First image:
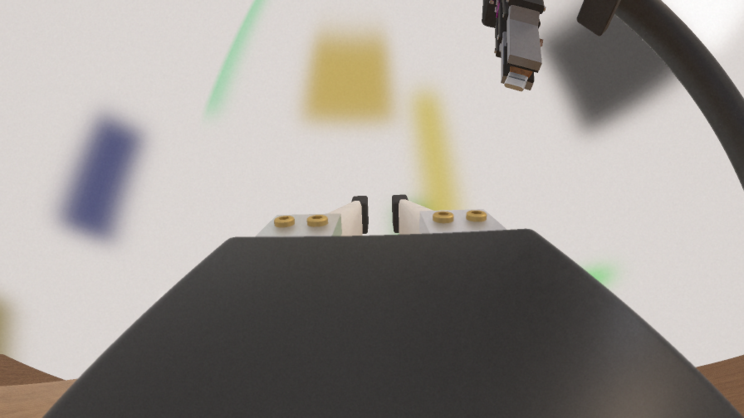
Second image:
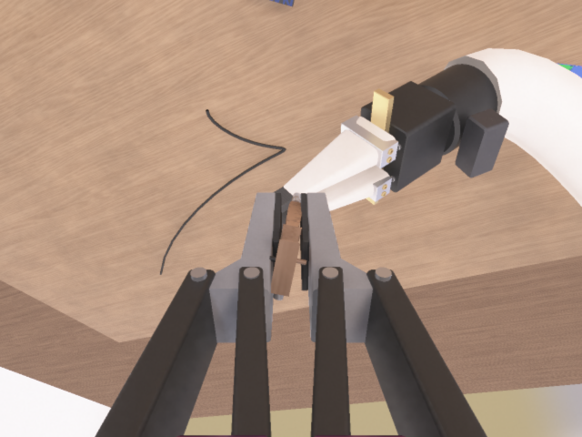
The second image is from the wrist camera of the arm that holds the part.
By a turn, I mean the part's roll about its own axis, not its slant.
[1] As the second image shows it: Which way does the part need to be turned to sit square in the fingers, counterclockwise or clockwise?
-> Counterclockwise

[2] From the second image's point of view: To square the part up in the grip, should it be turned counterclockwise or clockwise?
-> Counterclockwise

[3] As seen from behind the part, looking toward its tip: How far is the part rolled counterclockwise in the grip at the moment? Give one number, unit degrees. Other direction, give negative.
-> -11

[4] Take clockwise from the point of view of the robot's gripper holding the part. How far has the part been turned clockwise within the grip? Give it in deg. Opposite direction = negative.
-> 11
